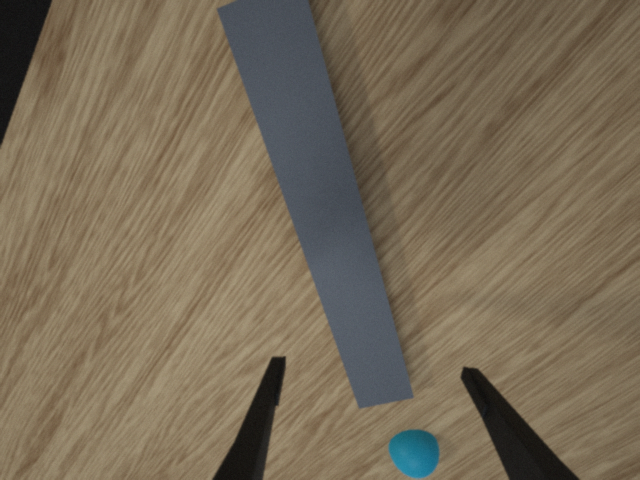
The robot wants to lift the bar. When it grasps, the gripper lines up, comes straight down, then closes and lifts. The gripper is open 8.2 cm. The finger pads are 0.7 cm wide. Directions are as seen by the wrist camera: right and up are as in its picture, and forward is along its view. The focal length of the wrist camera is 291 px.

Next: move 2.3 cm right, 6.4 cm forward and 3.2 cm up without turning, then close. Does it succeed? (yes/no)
no
